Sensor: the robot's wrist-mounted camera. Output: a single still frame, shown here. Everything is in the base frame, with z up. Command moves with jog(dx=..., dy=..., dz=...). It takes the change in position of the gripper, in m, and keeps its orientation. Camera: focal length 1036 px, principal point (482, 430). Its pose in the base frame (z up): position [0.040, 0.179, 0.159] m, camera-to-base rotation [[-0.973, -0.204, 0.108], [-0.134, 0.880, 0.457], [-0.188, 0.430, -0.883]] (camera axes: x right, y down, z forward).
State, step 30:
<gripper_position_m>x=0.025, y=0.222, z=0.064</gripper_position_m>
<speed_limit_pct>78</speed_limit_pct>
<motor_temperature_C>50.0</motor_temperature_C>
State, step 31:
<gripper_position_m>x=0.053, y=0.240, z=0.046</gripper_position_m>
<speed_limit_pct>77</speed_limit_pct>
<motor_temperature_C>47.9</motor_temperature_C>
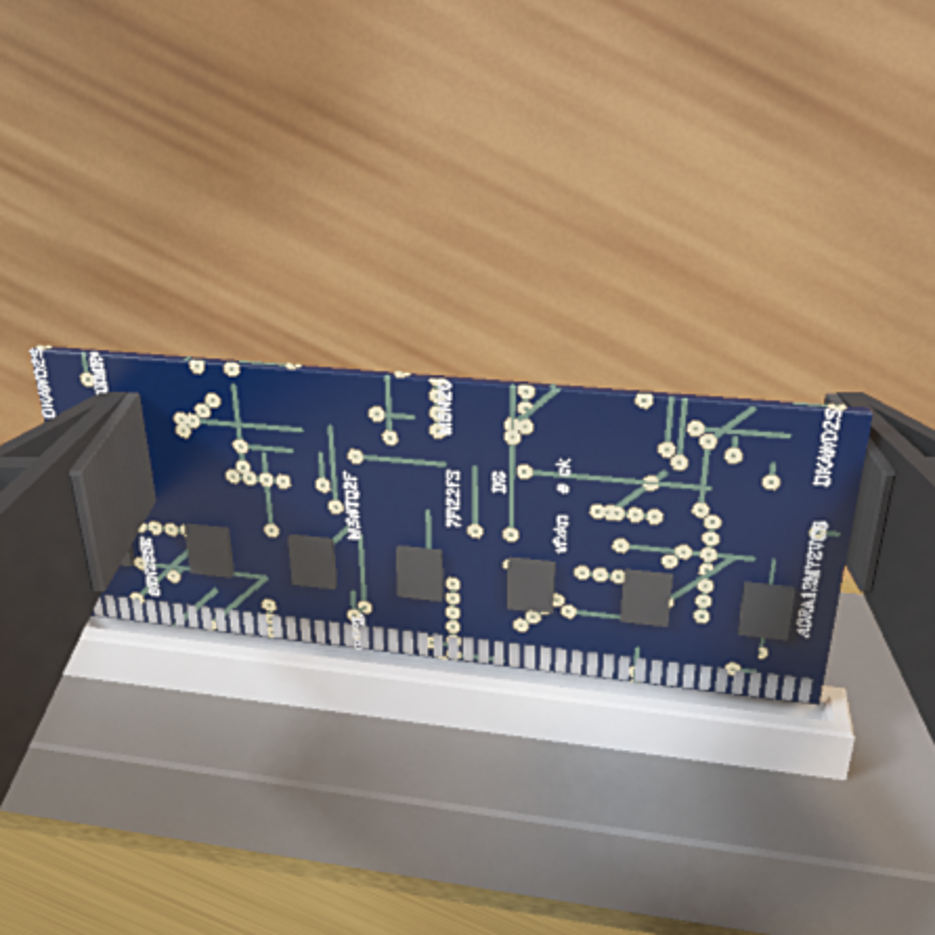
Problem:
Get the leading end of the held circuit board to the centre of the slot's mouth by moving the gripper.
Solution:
jog(dx=0.000, dy=0.000, dz=0.000)
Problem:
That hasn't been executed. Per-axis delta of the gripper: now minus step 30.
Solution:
x=0.028, y=0.018, z=-0.018
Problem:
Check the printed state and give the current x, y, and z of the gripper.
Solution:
x=0.053, y=0.240, z=0.046
